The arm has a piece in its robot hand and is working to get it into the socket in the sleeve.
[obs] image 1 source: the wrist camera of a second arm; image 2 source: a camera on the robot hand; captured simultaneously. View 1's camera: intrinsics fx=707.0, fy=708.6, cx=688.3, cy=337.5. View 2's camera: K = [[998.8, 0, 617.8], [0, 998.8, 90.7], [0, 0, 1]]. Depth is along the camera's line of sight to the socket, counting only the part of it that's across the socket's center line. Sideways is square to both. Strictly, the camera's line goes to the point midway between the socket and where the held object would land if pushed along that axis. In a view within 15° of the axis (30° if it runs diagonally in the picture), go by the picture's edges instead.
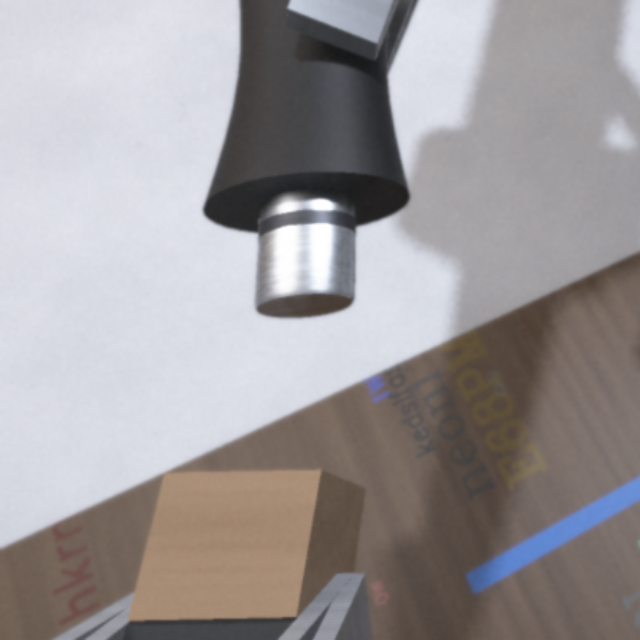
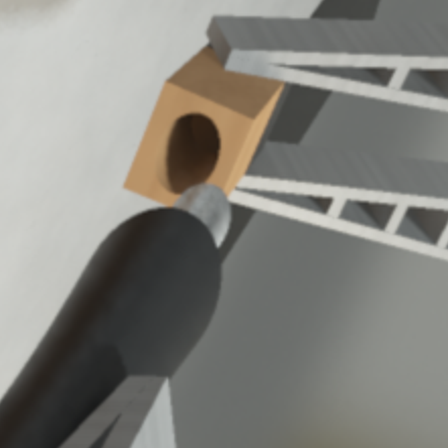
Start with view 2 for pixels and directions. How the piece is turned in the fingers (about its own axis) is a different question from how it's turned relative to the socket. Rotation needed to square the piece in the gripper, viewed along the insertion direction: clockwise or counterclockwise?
Counterclockwise

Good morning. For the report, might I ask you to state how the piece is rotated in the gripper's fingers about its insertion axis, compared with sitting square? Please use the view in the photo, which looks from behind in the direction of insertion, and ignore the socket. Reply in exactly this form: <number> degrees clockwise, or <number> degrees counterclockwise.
29 degrees clockwise

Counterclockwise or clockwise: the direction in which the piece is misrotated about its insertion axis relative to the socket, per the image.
clockwise

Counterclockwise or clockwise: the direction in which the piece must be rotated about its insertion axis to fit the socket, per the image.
counterclockwise

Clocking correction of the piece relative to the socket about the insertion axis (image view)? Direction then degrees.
CCW 2 deg

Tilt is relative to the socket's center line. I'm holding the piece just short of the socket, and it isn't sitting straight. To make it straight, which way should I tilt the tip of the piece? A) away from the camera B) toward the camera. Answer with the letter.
A

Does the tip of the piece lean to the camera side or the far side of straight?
It leans to the camera side, by 8°.

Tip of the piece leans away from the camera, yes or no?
No

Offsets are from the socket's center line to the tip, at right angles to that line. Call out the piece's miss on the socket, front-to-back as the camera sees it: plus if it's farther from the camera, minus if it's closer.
-5.0 mm

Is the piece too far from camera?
No

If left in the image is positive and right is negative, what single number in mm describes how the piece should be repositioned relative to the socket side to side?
+5.6 mm

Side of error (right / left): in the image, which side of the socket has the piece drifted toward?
Right
